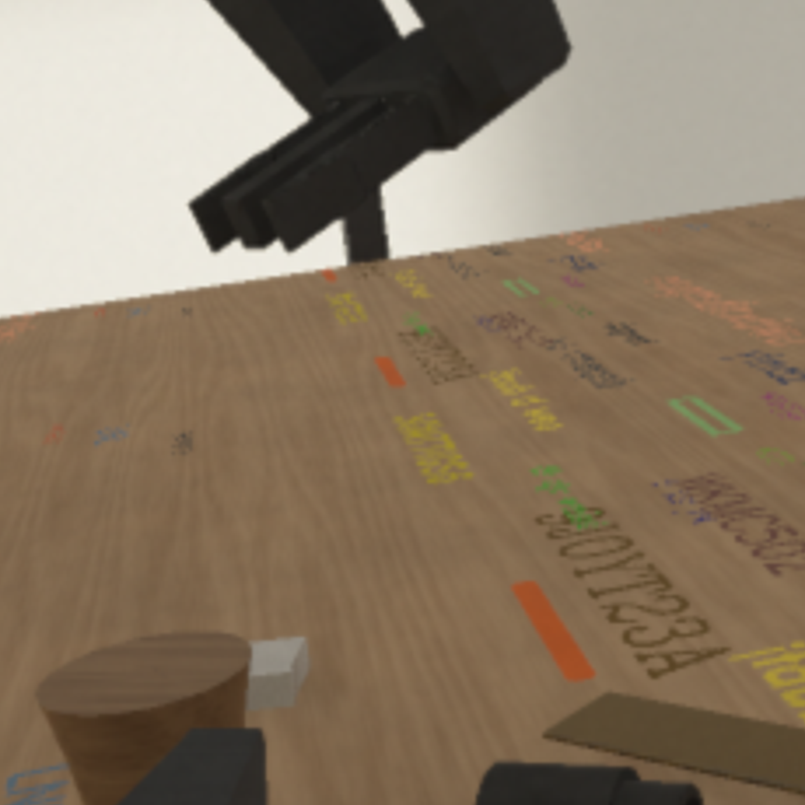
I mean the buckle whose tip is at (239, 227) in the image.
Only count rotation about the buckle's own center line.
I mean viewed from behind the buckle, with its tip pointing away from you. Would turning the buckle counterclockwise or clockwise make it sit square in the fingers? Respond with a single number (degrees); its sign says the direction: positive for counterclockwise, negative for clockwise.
-16.6
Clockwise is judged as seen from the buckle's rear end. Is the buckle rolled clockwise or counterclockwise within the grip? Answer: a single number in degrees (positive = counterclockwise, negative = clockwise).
16.6
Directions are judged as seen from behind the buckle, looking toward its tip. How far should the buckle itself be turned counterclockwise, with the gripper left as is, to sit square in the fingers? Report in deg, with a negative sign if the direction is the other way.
-16.6
